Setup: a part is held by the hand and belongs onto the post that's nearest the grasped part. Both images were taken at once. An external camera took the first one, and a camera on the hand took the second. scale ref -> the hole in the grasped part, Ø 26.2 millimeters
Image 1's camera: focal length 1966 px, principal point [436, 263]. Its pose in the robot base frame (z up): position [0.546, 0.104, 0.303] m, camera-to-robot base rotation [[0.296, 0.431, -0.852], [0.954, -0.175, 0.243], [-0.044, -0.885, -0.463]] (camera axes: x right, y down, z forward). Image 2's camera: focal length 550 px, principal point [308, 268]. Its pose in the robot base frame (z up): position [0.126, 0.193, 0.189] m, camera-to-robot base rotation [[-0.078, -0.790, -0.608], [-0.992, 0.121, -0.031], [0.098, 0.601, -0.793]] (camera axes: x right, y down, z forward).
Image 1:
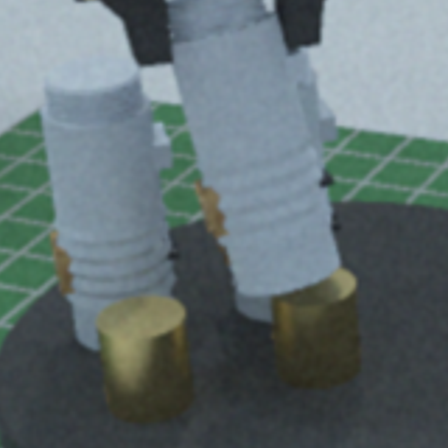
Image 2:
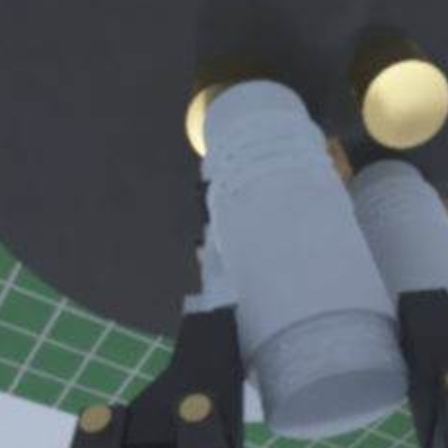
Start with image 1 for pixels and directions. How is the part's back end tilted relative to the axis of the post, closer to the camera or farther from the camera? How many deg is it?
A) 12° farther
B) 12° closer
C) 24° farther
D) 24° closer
A
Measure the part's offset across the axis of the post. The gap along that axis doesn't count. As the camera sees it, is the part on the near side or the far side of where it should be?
the near side
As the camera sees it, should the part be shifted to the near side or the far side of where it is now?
the far side
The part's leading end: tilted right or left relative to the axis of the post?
Right
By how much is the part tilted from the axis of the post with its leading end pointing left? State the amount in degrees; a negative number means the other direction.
-10
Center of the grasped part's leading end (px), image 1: [289, 277]
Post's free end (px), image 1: [312, 285]
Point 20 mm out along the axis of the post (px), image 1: [307, 221]
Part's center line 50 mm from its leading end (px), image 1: [242, 106]
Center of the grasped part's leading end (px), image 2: [255, 129]
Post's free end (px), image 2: [232, 126]
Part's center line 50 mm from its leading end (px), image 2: [297, 268]
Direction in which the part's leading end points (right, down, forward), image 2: [-0.24, -0.75, 0.62]
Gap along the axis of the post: 4.0 mm
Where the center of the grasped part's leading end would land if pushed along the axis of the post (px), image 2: [255, 123]
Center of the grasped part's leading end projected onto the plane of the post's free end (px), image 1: [290, 289]
